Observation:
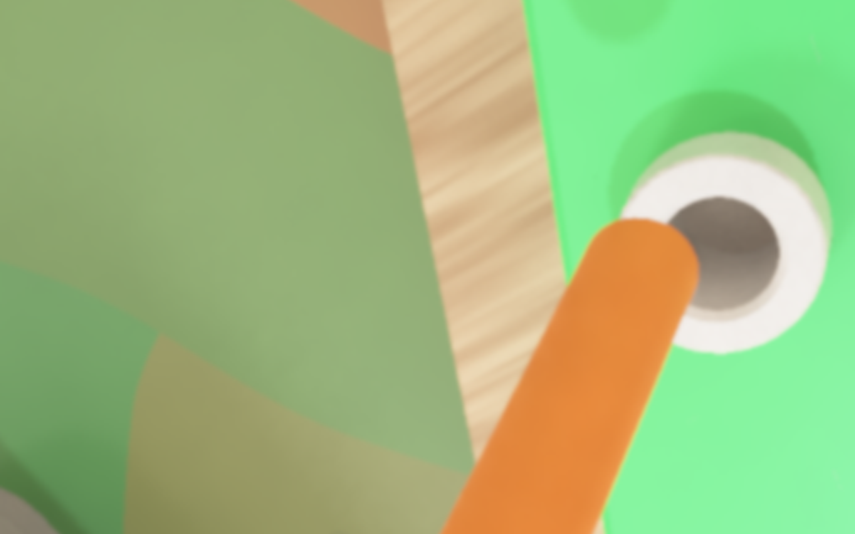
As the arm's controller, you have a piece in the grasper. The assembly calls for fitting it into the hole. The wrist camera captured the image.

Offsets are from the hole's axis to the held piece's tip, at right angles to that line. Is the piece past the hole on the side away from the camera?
No
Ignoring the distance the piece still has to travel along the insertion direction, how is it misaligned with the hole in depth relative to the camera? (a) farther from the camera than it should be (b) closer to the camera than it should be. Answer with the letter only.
b
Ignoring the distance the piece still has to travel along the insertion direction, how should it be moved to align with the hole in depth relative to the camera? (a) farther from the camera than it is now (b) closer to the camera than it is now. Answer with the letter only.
a
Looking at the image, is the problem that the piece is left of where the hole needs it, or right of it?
It's left of it.
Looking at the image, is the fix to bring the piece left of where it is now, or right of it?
The fix is to bring it right.
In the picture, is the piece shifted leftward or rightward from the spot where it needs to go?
It's shifted leftward.
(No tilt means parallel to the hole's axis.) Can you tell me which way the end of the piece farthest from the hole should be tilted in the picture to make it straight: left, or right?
Right
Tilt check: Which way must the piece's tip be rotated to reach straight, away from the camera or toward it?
The tip must be rotated 7.3° away from the camera.
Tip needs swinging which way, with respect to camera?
Away from the camera.
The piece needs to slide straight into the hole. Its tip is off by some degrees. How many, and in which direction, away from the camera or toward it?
7.3 degrees, toward the camera.
